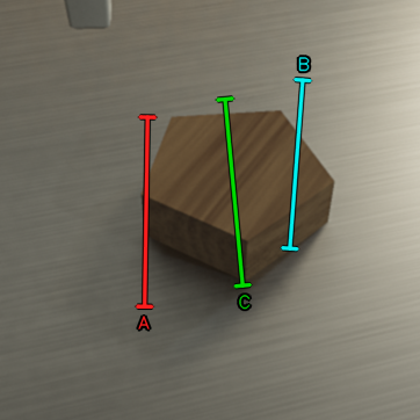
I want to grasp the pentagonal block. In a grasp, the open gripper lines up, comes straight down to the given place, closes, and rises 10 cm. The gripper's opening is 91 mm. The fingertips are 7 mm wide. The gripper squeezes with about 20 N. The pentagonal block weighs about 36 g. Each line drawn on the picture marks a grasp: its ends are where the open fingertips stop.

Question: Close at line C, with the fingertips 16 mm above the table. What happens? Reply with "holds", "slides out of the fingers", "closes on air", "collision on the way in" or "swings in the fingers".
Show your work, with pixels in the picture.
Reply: Open fingertips: (225, 99) and (242, 285)
Way in: clear.
The fingers overlap it by 5 mm from their tips.
Width at the pads: 62 mm
Once gripped, the pads press on it head-on.
Weight: about 36 g
Center of mass: (234, 186), 4 mm horizontally from the middle of where it's gripped
The pads can hold that.
Answer: holds
